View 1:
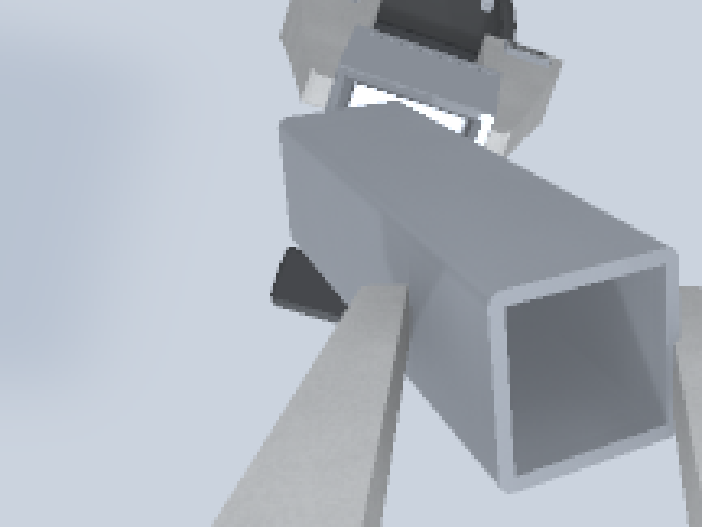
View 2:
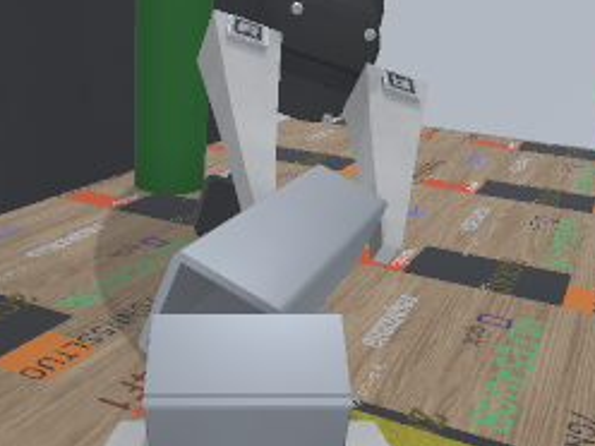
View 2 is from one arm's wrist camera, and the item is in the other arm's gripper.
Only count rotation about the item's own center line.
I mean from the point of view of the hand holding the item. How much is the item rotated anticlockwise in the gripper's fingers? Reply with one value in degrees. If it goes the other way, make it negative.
4
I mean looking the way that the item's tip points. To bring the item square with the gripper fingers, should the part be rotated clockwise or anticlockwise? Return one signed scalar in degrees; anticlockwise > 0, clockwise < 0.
-4
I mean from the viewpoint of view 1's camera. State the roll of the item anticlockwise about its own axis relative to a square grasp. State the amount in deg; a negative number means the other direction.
4
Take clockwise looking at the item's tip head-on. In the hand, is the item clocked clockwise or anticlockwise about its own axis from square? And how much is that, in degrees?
clockwise, 4°
